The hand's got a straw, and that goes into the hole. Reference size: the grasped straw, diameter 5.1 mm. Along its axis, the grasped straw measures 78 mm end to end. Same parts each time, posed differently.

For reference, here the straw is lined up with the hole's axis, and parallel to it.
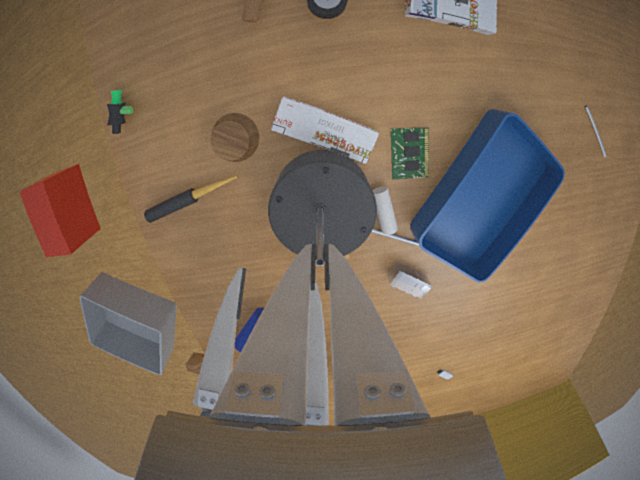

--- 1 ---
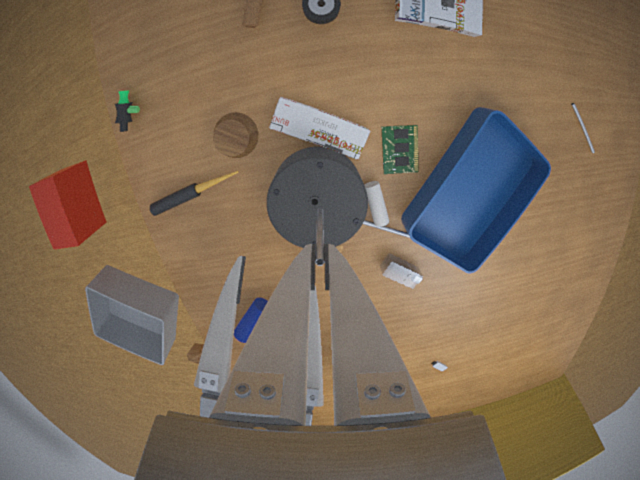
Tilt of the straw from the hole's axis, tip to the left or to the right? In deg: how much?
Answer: Right, 0.1°
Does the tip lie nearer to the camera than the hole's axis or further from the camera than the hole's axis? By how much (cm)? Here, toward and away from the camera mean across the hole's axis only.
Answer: 0.0 cm
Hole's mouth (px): [314, 202]
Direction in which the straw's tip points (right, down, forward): [0.00, -0.47, 0.88]
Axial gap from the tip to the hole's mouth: 1.9 cm

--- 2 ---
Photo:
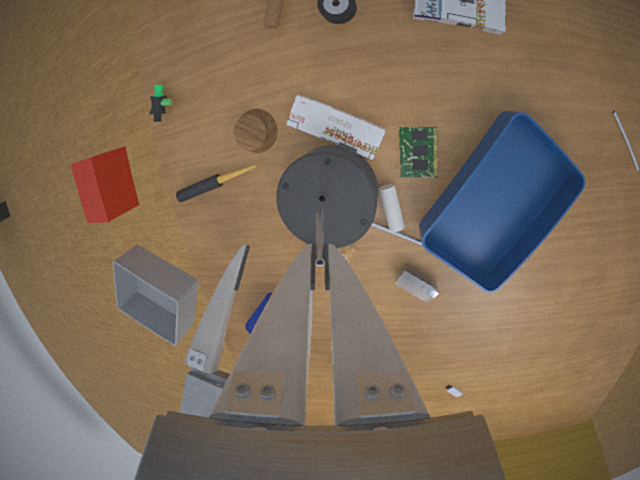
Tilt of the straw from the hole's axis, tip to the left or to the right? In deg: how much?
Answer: Left, 12.3°
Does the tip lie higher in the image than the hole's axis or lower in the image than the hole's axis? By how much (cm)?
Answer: Lower, 0.3 cm
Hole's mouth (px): [321, 198]
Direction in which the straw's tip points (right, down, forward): [0.00, -0.48, 0.88]
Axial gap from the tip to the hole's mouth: 1.9 cm

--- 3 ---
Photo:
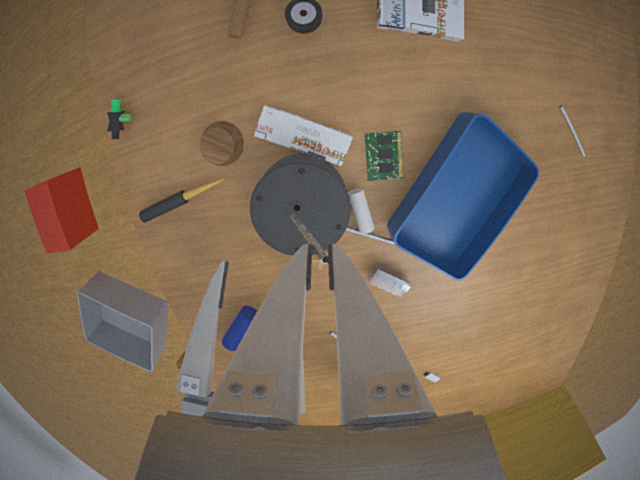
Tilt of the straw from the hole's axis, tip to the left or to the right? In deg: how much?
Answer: Left, 17.7°
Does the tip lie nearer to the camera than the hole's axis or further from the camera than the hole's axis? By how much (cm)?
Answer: 0.0 cm
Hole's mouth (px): [296, 208]
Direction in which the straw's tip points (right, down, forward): [-0.32, -0.39, 0.86]
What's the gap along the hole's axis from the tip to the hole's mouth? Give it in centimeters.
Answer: Can't tell exactly at this size: roughly 0 to 2.6 cm. A closer look would settle it.

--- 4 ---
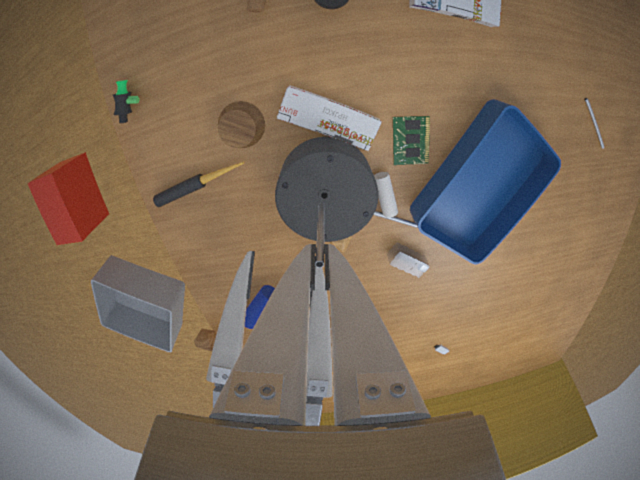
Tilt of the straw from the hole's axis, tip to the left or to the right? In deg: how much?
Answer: Right, 1.3°
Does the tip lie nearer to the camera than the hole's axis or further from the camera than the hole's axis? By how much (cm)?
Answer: 0.0 cm
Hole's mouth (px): [324, 195]
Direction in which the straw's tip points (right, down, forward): [0.02, -0.54, 0.84]
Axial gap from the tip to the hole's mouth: 1.7 cm

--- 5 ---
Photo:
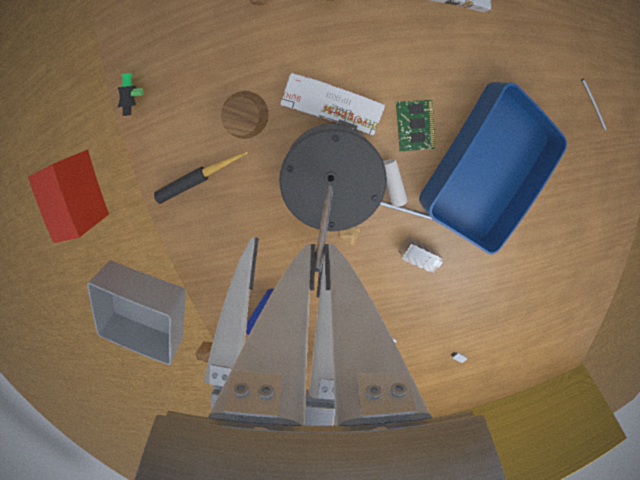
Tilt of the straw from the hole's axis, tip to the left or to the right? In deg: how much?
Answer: Right, 9.3°
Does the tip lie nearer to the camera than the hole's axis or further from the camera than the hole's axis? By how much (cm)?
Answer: Further, 0.3 cm
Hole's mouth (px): [330, 178]
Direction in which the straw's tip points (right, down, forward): [0.12, -0.74, 0.66]
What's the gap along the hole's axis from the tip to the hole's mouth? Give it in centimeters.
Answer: Can't tell exactly at this size: roughly 0 to 2 cm. A closer look would settle it.

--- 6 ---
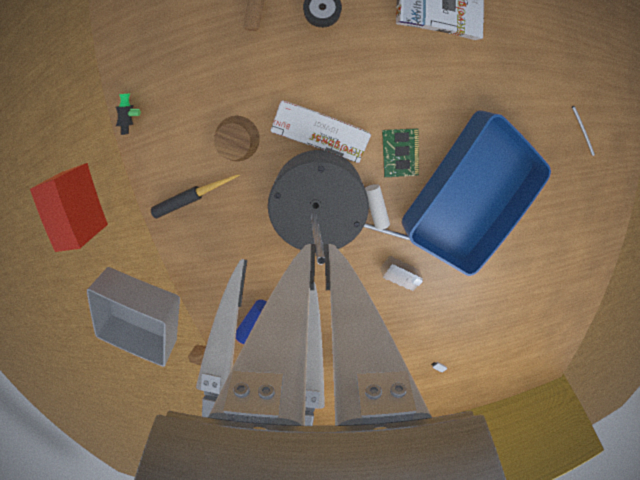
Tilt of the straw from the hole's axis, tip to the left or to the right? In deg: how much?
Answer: Left, 4.1°
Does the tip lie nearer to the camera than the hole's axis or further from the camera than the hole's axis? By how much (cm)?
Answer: 0.0 cm
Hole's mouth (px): [315, 205]
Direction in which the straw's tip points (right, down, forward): [-0.08, -0.42, 0.91]
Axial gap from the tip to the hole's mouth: 2.0 cm

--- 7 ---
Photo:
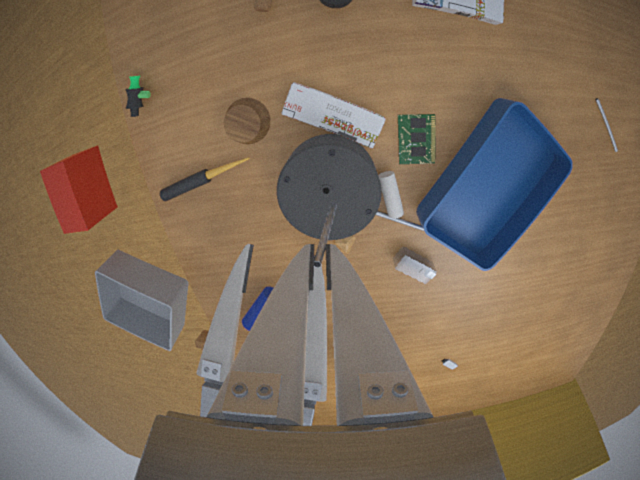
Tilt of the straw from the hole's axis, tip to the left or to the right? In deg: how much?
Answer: Right, 5.2°
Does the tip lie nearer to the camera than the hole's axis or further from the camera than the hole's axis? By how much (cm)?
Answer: Further, 0.5 cm
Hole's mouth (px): [326, 190]
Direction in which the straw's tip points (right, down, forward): [0.16, -0.55, 0.82]
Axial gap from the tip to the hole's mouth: 1.6 cm
